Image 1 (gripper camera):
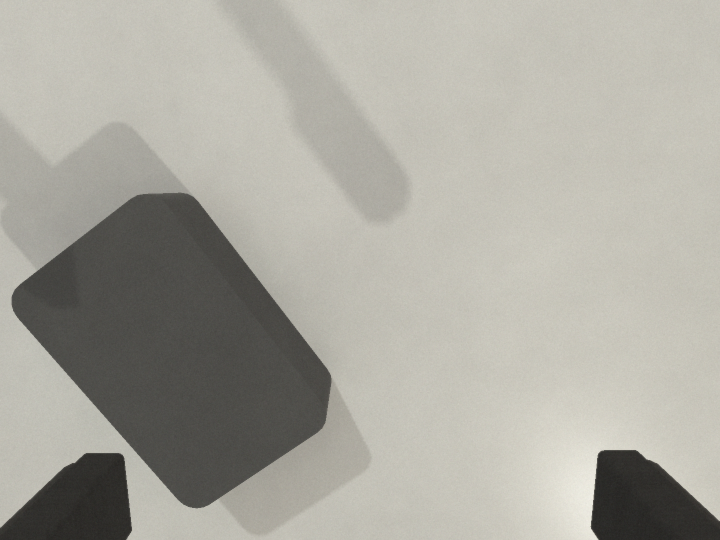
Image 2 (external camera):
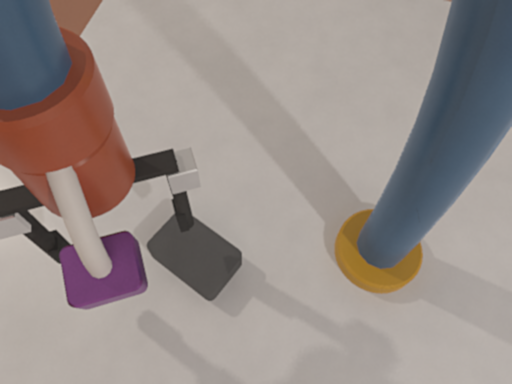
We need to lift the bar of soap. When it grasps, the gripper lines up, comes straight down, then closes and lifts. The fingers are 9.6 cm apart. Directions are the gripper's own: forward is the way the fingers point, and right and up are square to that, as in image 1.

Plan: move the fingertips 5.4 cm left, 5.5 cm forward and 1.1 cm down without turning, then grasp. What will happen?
It's held firmly, and lifts cleanly.
